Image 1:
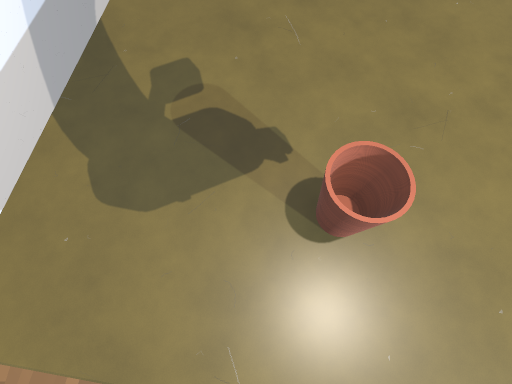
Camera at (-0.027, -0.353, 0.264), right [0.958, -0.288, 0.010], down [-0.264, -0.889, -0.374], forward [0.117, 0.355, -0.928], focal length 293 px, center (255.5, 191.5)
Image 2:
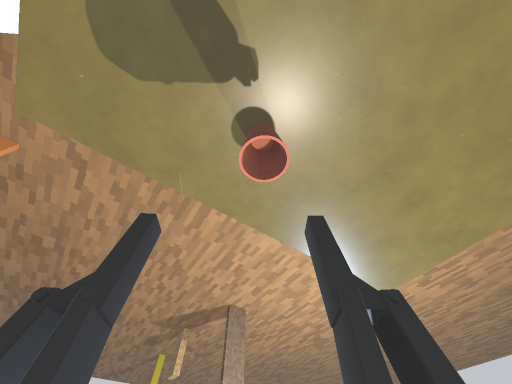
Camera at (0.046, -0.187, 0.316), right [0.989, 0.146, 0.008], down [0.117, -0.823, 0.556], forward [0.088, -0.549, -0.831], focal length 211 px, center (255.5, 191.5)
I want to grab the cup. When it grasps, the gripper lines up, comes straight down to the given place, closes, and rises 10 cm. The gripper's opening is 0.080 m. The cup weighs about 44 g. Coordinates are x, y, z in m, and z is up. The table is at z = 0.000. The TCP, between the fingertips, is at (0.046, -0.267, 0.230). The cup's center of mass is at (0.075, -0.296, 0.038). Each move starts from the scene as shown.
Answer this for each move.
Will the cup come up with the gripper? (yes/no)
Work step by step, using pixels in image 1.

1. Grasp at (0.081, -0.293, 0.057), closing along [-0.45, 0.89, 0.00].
Open fingertips: (326, 152) and (407, 222)
Their height above the table: 0.057 m
Way in: clear.
The fingers overlap it by 0.023 m from their tips.
Width at the pads: 0.061 m
Once gripped, the pads press on it head-on.
Weight: about 44 g
Center of mass: (351, 200), 0.008 m horizontally from the middle of where it's gripped
The pads can hold that.
Answer: yes

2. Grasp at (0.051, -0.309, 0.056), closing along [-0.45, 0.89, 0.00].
Open fingertips: (297, 180) and (379, 255)
Their height above the table: 0.056 m
Way in: clear.
The fingers overlap it by 0.024 m from their tips.
They meet a corner or a slope.
That's too steep for friction to hold.
Answer: no

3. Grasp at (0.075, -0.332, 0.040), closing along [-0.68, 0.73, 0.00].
Open fingertips: (325, 216) and (421, 268)
Their height above the table: 0.040 m
Way in: a finger hits the cup at (334, 194).
Answer: no
